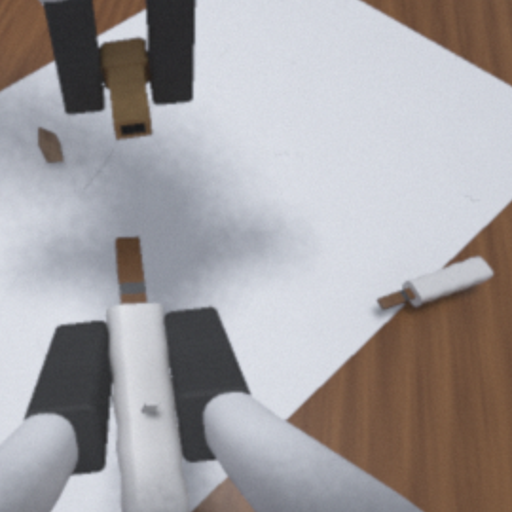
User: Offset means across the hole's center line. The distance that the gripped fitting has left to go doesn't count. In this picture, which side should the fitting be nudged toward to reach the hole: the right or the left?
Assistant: It should be nudged toward the right.

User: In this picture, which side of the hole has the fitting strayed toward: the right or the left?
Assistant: It has strayed toward the left.

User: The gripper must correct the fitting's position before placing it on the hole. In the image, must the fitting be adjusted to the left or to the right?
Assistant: To the right
